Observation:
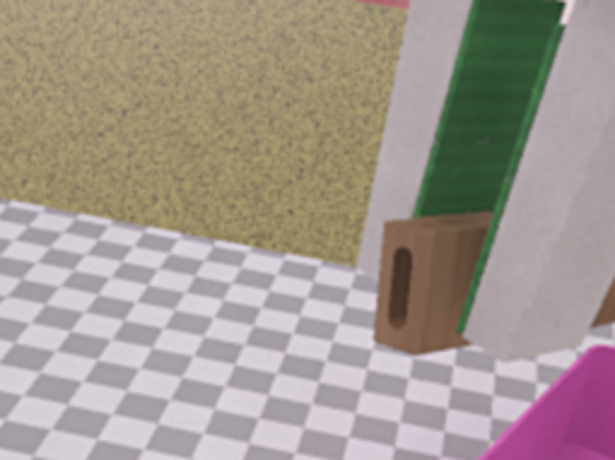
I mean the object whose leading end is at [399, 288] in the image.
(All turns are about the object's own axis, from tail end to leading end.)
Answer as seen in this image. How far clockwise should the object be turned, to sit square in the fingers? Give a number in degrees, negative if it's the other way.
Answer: 13.8
